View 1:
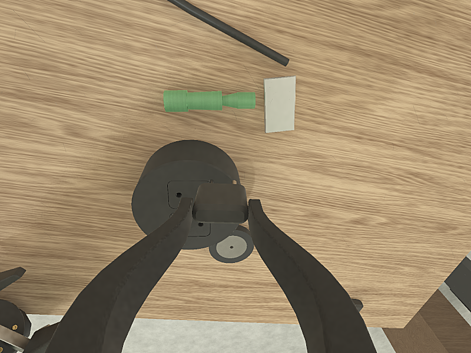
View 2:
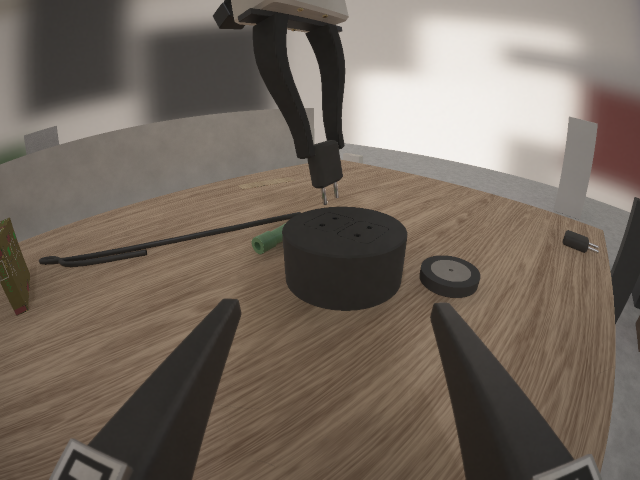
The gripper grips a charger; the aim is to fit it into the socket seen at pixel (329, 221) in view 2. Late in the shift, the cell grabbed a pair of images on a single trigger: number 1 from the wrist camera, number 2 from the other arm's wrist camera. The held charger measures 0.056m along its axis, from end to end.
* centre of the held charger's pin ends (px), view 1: (222, 181)
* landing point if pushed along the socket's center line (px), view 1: (222, 177)
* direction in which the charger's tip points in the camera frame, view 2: [0.17, 0.90, 0.40]
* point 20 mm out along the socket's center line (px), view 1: (188, 208)

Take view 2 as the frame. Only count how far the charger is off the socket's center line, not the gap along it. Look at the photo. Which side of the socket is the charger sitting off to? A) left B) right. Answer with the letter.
B

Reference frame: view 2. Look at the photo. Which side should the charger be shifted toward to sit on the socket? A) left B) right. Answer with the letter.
A
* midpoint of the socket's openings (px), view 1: (189, 195)
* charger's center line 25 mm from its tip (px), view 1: (221, 194)
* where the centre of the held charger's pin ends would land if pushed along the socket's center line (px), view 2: (331, 208)
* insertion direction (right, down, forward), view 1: [-0.10, -0.48, 0.87]

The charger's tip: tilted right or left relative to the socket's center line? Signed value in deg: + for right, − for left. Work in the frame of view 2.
9

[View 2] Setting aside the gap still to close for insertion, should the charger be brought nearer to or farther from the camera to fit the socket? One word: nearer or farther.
nearer

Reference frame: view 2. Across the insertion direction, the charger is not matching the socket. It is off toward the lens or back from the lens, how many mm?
Back from the lens, 33.9 mm.
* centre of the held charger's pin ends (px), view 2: (331, 201)
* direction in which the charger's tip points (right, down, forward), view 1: [-0.03, -0.36, 0.93]

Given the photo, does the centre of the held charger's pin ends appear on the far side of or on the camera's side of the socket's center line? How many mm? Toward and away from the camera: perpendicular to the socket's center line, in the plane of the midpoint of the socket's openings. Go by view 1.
18.8 mm to the camera's side

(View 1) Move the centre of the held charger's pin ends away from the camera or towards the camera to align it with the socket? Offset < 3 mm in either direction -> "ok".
away

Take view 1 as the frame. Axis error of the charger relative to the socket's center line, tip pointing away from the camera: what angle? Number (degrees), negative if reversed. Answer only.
8

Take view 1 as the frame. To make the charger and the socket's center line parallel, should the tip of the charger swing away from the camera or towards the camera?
towards
